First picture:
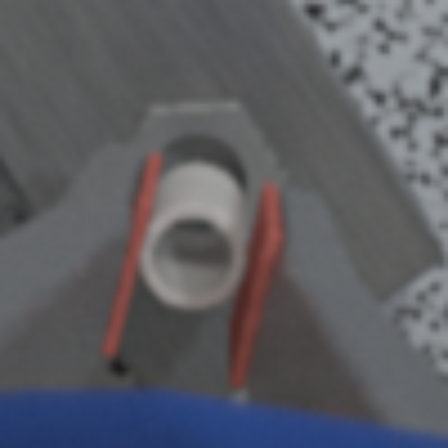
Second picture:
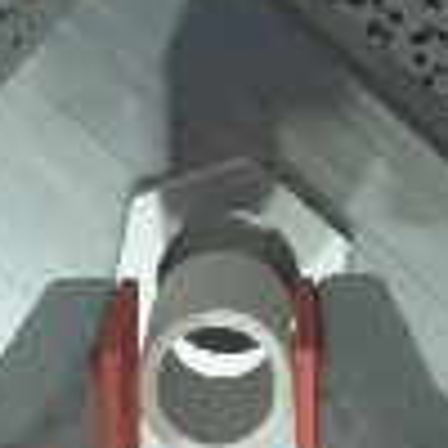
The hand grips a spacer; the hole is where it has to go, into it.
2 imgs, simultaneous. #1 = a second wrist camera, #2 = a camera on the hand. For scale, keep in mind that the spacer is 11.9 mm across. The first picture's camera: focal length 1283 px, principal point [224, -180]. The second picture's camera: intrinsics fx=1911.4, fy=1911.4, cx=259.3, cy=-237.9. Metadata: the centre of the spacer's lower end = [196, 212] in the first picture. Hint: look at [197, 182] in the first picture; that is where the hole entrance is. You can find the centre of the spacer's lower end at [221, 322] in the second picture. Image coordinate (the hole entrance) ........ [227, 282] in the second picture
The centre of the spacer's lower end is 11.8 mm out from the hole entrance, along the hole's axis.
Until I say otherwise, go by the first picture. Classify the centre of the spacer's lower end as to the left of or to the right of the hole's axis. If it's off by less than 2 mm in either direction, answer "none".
none

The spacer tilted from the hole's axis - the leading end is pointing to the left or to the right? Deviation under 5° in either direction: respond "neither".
neither

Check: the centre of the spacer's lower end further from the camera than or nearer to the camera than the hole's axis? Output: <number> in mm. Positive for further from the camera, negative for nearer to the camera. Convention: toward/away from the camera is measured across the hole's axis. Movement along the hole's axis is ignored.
0

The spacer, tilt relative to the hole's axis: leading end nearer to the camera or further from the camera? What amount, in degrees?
0°

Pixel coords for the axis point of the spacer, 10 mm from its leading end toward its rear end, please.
[194, 240]

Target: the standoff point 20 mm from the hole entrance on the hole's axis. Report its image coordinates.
[192, 233]

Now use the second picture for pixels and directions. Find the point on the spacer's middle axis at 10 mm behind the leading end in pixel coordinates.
[218, 362]

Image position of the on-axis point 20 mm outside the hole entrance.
[222, 356]

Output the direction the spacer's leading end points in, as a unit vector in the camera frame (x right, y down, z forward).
[0.01, -0.01, 1.00]

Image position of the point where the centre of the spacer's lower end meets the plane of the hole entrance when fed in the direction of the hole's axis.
[225, 281]

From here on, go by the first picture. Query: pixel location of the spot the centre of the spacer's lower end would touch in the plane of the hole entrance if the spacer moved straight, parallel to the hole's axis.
[199, 183]
